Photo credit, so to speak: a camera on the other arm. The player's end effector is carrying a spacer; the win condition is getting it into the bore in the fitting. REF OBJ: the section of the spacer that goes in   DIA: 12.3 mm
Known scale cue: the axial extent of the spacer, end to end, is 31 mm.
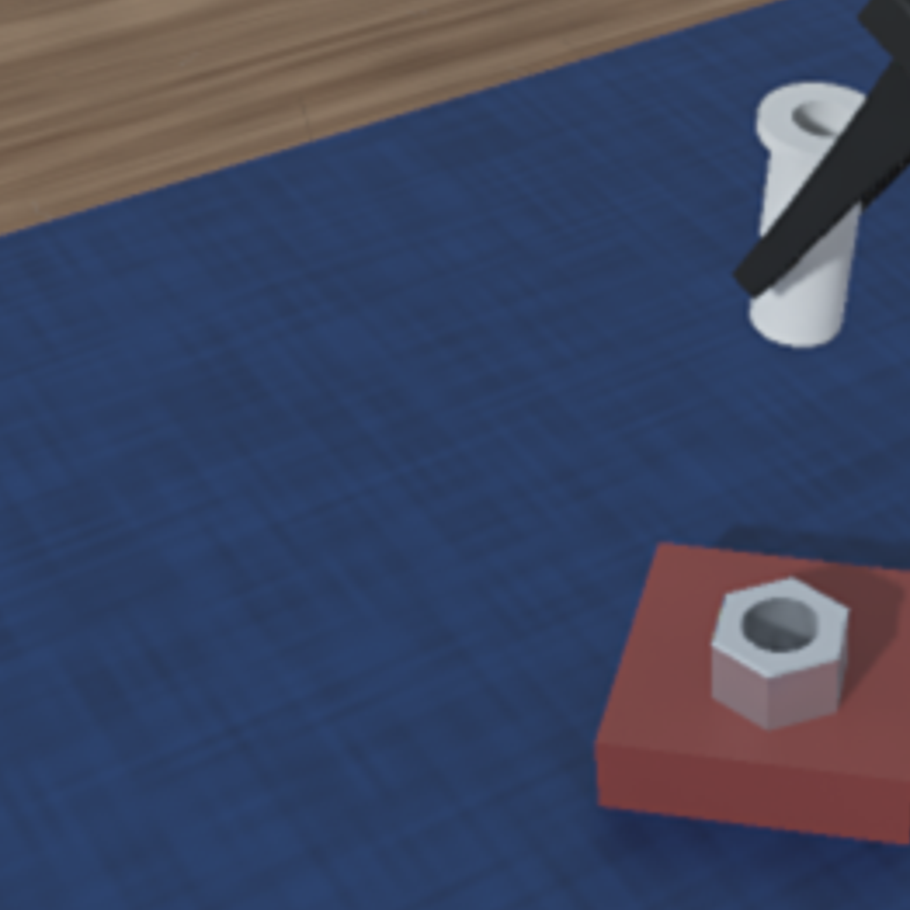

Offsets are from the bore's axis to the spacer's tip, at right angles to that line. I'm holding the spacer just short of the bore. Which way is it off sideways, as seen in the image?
Right.

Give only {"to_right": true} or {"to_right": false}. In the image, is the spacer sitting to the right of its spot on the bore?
{"to_right": true}

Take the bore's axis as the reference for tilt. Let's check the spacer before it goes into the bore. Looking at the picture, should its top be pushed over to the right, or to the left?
Left

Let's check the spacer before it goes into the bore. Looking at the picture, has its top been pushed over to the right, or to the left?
Right

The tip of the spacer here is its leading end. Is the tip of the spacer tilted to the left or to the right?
The tip is tilted to the left.

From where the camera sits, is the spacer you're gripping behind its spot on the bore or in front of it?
In front
